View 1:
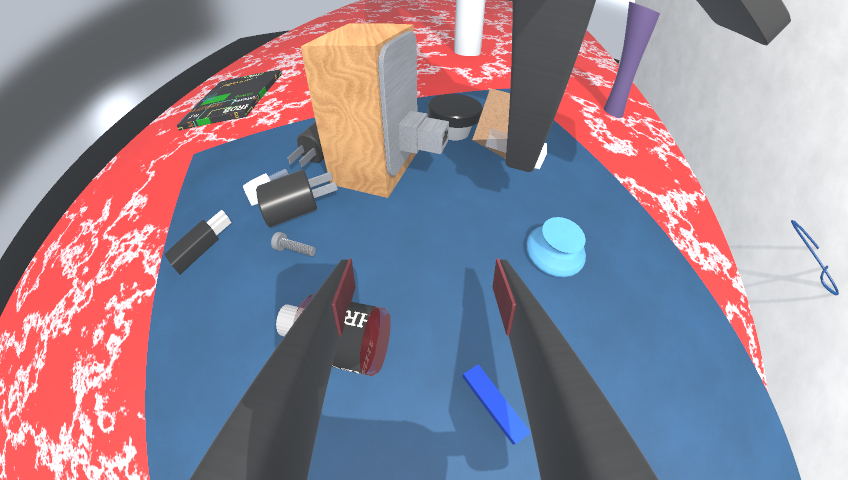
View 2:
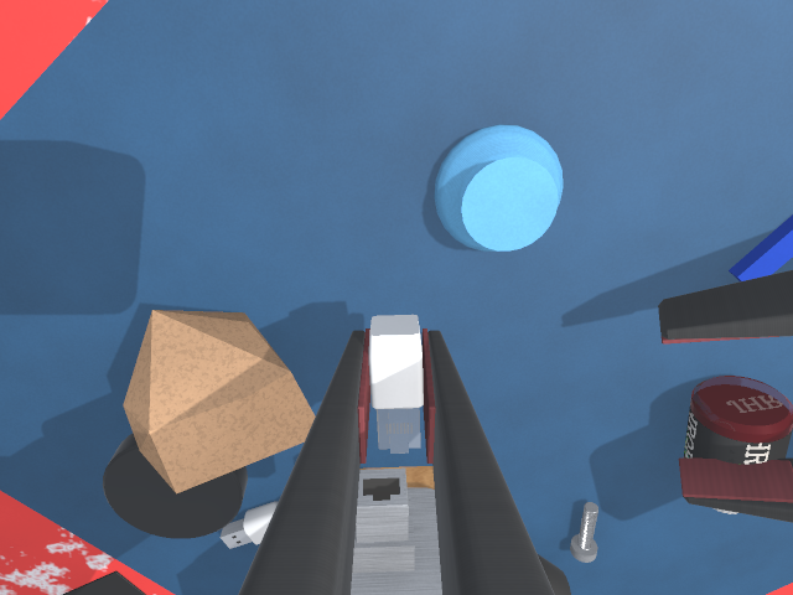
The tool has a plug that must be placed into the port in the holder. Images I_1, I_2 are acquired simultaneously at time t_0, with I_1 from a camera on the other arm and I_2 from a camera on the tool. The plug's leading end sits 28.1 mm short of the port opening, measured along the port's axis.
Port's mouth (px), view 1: (445,137)
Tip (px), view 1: (487,137)
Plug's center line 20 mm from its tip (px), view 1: (519,147)
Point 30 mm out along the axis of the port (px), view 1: (490,147)
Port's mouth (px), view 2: (381,486)
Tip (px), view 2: (399,442)
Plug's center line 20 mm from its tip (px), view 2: (396,378)
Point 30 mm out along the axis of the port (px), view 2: (380,413)
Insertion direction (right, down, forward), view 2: [0.00, 0.89, 0.46]
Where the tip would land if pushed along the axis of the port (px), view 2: (399,512)
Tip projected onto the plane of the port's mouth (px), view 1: (443,128)
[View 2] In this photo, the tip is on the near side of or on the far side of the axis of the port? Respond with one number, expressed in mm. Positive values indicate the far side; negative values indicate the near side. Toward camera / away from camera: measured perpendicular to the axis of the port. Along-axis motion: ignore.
-10.2
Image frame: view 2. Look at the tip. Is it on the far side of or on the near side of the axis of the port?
Near side
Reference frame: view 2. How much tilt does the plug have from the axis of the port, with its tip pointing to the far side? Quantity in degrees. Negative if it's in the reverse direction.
-8
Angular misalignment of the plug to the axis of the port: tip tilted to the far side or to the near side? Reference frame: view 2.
Near side
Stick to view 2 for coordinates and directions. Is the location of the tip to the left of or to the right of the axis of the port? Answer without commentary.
Right
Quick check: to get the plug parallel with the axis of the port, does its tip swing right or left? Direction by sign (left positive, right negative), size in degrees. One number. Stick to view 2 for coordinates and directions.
2
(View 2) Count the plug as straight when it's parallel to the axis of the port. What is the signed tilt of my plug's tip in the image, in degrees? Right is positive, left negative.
2°
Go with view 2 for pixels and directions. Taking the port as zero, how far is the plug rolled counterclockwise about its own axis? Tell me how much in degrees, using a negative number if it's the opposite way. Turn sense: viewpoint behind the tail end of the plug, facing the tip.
-3
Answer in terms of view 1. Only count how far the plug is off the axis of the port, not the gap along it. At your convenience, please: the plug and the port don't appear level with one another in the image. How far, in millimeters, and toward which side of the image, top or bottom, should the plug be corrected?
Toward the bottom, 5.9 mm
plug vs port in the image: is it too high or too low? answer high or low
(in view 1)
high
